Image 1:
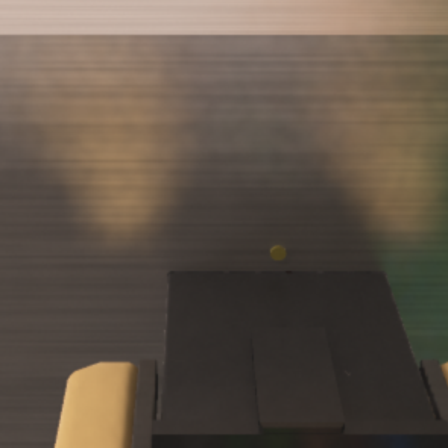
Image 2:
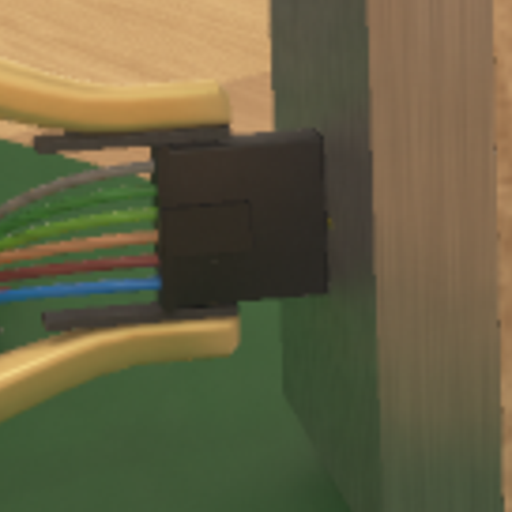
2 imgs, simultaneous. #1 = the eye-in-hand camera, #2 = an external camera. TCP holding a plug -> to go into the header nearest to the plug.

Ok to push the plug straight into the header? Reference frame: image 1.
Yes. It's lined up and straight, so guide it straight in.
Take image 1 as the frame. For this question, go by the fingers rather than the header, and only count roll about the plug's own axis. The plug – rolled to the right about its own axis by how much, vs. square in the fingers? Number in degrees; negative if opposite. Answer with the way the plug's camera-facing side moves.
0
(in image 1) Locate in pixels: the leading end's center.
(276, 293)
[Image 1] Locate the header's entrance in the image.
(276, 293)
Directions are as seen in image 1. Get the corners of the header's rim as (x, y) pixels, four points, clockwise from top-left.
(166, 270), (387, 270), (383, 314), (167, 314)
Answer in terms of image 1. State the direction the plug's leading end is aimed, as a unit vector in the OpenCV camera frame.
[0.00, -0.38, 0.93]
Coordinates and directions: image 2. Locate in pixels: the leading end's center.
(321, 211)
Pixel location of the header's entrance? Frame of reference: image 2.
(321, 211)
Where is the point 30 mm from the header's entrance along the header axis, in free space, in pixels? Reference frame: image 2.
(148, 225)
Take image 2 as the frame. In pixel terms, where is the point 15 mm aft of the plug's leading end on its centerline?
(234, 218)
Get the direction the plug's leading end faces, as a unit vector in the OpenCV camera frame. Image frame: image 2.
[1.00, -0.08, 0.04]
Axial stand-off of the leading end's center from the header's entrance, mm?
0 mm
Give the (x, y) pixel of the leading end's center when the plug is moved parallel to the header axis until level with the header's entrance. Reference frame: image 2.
(321, 211)
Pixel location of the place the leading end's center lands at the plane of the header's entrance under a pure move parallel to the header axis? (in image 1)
(276, 293)
